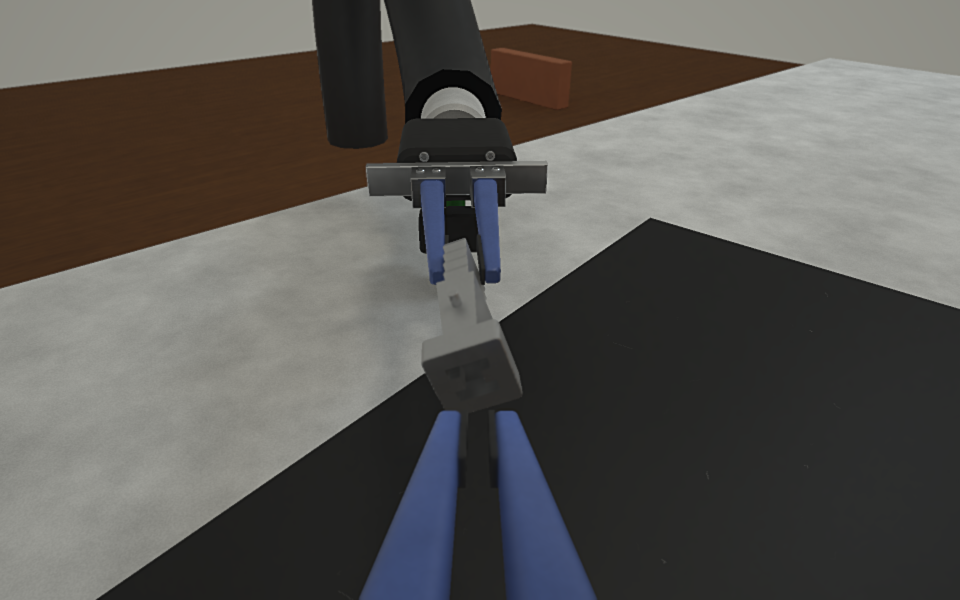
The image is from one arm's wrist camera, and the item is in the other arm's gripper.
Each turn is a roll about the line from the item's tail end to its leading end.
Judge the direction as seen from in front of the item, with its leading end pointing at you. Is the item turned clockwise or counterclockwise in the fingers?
counterclockwise
